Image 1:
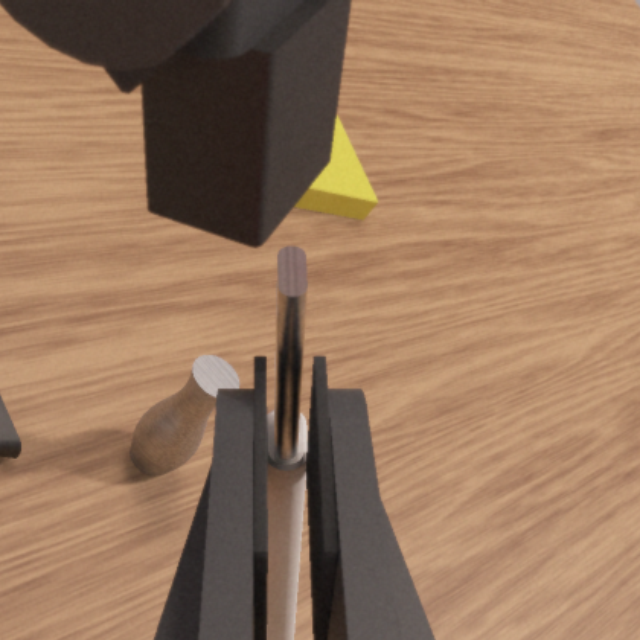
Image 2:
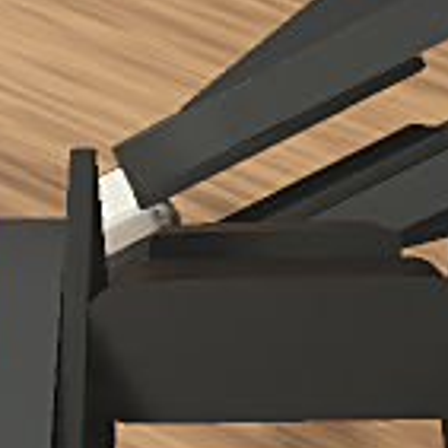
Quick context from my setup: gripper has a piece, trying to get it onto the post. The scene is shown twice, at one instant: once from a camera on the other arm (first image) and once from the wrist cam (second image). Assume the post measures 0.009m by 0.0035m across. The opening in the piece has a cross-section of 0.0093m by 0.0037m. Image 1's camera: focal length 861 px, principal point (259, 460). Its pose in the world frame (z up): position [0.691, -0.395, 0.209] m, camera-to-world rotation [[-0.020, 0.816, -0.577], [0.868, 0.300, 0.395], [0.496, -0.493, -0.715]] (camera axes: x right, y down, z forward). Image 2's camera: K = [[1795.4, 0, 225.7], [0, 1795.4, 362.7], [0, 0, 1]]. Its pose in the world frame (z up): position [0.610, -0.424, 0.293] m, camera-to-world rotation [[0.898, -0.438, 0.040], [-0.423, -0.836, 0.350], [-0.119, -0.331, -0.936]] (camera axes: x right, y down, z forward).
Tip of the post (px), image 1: (292, 270)
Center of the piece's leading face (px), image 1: (242, 185)
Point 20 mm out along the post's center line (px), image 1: (298, 117)
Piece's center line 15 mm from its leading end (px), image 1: (249, 28)
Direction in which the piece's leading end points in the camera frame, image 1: [-0.06, 0.64, 0.77]
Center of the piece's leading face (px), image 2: (268, 297)
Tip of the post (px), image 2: (138, 262)
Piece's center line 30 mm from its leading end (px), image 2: (284, 334)
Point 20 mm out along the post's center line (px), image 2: (147, 283)
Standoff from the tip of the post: 17.6 mm
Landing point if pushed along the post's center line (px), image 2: (247, 277)
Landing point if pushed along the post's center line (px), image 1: (245, 317)

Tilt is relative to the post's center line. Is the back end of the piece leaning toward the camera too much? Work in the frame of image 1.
No

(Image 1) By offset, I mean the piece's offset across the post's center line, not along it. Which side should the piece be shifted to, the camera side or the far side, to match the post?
The far side, 8.1 mm.

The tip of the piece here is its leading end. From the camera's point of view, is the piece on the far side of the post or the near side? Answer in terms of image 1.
The near side

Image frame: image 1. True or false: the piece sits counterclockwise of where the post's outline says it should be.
False.

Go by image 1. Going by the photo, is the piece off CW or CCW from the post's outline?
It's off 26° CW.

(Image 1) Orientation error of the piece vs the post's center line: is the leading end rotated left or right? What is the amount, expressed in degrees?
Left, 3°

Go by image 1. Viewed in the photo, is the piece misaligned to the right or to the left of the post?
Left

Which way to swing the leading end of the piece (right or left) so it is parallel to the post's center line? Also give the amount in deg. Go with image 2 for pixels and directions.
Left, 4°

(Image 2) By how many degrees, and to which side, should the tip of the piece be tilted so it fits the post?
4° to the left
